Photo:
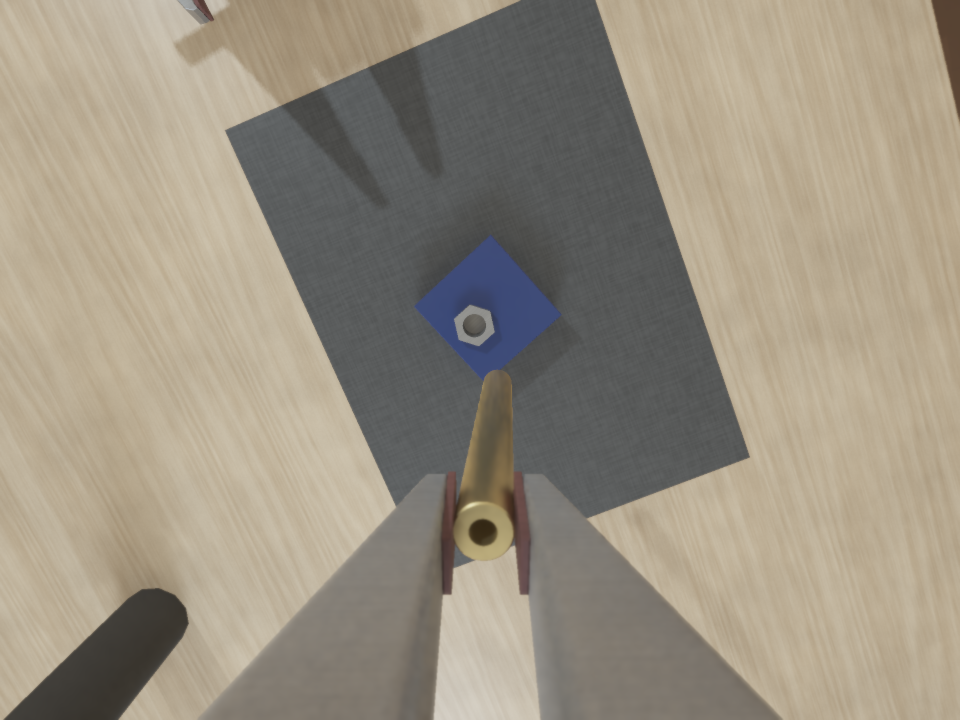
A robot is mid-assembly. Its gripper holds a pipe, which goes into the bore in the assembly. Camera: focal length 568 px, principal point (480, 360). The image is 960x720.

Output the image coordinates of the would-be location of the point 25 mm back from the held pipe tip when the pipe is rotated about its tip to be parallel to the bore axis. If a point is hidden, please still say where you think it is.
(499, 398)
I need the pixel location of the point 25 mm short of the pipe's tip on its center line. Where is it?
(496, 398)
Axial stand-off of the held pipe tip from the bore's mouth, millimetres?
Unclear from nearly end-on: probably 76 to 108 mm. A look from the side would settle it.
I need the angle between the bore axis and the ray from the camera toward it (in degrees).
6
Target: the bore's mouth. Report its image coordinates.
(474, 325)
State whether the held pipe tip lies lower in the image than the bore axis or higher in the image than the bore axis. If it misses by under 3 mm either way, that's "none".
lower
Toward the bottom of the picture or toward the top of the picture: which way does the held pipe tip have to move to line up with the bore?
up
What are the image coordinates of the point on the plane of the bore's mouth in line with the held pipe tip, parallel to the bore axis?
(492, 350)
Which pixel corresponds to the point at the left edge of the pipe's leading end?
(483, 383)
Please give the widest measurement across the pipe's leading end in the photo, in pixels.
28
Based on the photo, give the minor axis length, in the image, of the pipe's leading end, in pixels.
28
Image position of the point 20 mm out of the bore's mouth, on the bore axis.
(474, 329)
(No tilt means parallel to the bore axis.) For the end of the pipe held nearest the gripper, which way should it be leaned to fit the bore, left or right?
right
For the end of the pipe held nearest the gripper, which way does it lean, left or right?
left
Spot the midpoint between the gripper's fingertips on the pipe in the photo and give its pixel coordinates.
(484, 495)
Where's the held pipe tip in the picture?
(497, 383)
